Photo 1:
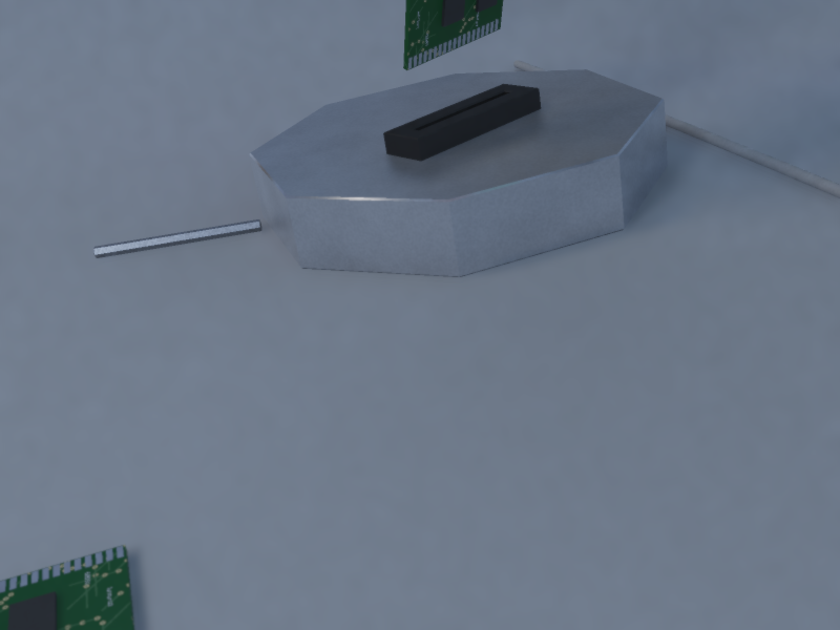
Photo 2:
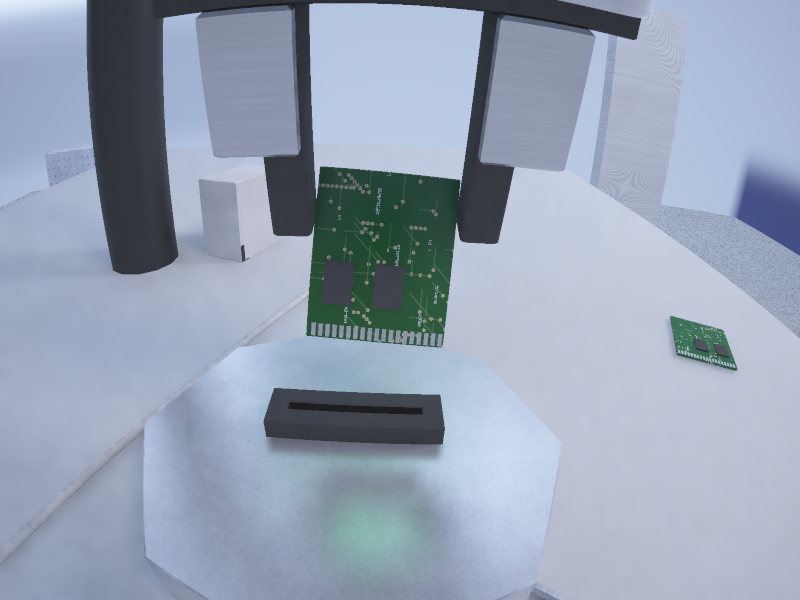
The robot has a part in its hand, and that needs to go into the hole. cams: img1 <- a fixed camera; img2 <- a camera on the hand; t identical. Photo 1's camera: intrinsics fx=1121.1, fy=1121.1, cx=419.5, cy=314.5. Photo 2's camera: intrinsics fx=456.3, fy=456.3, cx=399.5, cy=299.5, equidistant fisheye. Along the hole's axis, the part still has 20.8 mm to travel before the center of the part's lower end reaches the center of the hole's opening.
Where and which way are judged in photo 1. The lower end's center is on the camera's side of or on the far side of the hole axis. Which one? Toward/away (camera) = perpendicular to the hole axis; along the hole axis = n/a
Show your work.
Photo 1: lower end at (453, 48), hole at (463, 109)
Photo 2: lower end at (374, 341), hole at (354, 407)
Let g be the gap along the axis, d the offset away from photo 1's camera, and s the offset to the right in photo 1
s ≈ -0.5 mm
In photo 1 it looks 18.0 mm out along the axis: 0.96 g + 0.27 d = 18.0
In photo 2 it looks 5.7 mm across the axis (right is positive): -0.73 d - 0.69 s = 5.7
Solving: g = 20.8 mm, d = -7.3 mm
Answer: camera's side

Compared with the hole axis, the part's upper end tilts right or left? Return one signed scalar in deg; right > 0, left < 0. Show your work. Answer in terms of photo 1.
Lower end at (453, 48)
10 mm back along its center line: (455, 18)
If it were straight, that would be at (448, 14)
The difference has a component of 6.3 px right
At about 3.42 px/mm, that's 6.3 / 3.42 = 1.8 mm
Its upper end leans asin(1.8 / 10) = 10° that way, so its lower end points left
Answer: 10

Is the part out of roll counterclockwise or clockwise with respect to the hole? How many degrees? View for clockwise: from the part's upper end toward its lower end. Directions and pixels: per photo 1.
0°

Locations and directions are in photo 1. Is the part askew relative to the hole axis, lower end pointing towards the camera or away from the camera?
away
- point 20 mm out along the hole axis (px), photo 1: (454, 45)
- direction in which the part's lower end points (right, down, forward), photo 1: [-0.04, 0.74, 0.68]
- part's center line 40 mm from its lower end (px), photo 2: (387, 199)
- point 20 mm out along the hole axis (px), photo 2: (354, 353)
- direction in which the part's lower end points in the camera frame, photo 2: [-0.10, 0.99, 0.14]
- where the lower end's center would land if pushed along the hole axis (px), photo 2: (373, 397)
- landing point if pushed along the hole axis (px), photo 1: (462, 116)
